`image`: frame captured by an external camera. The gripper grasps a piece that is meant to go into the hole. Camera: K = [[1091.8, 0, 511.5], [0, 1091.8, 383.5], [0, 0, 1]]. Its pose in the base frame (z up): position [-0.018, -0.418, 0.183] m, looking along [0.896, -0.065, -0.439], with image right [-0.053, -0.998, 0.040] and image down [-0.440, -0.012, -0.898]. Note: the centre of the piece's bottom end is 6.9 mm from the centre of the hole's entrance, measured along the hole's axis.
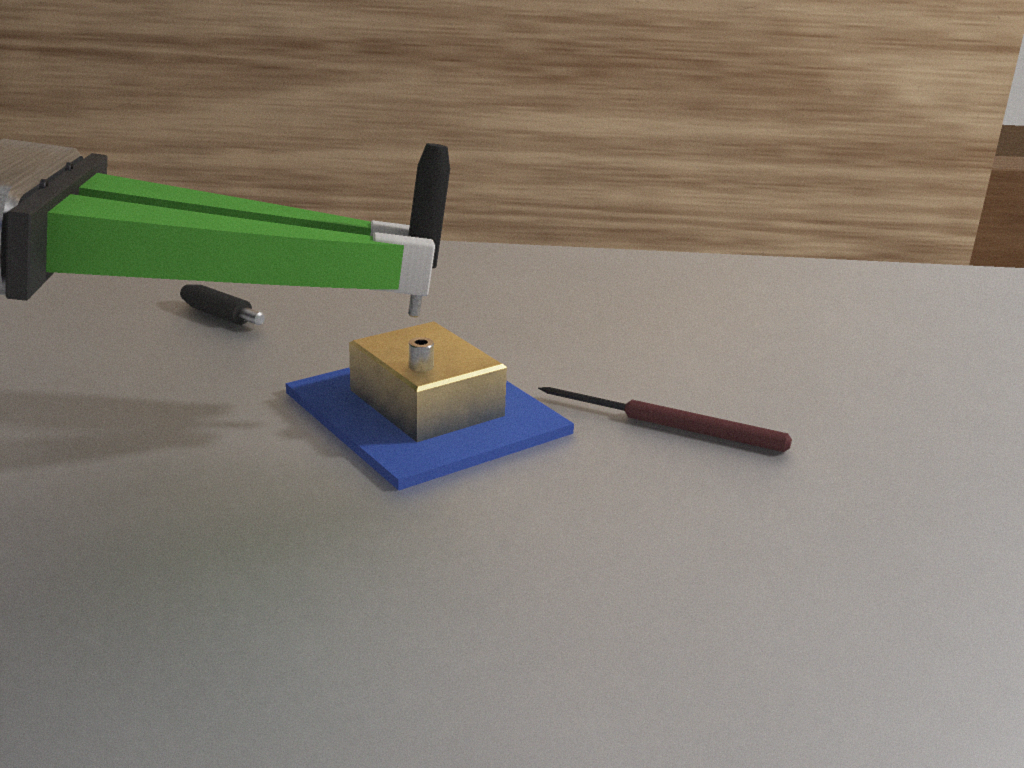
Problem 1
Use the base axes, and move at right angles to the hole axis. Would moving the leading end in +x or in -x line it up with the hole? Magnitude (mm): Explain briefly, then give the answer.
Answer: Move right ≈ 2.6 mm, along [0.02, -1.00, 0.00]
Move away from the camera ≈ -6.1 mm, along [1.00, 0.02, 0.00]
x: 2.6 × 0.02 + -6.1 × 1.0 = -6.0 mm
Answer: -x, 6.0 mm
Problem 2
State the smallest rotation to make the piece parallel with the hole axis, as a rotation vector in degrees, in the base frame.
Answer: [-7, -7, 0]
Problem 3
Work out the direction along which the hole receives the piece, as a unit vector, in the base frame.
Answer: [0.00, 0.00, -1.00]
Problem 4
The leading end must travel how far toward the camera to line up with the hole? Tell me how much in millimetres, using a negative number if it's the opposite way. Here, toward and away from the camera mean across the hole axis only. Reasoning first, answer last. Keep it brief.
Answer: Leading end at (413, 316), hole at (421, 342)
Gap along the axis ≈ 6.9 mm
Pushed straight in, it lands at (413, 334)
Its miss has a component of 7.2 px away from the camera
Scale that way ≈ 1.19 px/mm
Offset = 7.2 / 1.19 = 6.1 mm
Answer: 6.1
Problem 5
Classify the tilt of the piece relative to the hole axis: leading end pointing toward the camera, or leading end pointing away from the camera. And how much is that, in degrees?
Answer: toward, 7 deg
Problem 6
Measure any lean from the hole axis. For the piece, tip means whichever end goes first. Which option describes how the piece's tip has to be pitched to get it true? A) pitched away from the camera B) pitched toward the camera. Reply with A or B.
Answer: A
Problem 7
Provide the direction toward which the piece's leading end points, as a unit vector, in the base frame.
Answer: [-0.13, 0.13, -0.98]
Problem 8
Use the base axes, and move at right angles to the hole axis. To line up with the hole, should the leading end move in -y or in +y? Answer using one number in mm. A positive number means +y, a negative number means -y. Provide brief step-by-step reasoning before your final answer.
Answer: Move right ≈ 2.6 mm, along [0.02, -1.00, 0.00]
Move away from the camera ≈ -6.1 mm, along [1.00, 0.02, 0.00]
y: 2.6 × -1.0 + -6.1 × 0.02 = -2.7 mm
Answer: -2.7
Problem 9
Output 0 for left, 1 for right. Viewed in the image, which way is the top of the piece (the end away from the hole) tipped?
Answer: 1
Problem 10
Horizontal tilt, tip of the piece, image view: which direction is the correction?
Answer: Right
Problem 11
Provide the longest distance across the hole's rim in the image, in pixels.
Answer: 14 px
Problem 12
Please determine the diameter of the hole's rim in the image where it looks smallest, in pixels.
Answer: 6 px
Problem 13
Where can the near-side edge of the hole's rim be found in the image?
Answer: (421, 345)
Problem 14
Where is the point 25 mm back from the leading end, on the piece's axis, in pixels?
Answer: (423, 243)
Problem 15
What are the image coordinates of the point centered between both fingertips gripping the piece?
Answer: (427, 261)
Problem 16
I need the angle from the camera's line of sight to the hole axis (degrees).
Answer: 66 deg
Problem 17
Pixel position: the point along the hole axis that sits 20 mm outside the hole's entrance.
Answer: (421, 286)
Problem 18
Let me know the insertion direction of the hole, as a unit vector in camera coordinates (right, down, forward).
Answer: [-0.04, 0.90, 0.44]
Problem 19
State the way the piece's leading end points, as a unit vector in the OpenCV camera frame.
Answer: [-0.16, 0.94, 0.31]
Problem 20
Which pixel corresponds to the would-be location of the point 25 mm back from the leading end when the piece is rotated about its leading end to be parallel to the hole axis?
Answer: (413, 245)
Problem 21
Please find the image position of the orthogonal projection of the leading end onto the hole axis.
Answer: (421, 323)
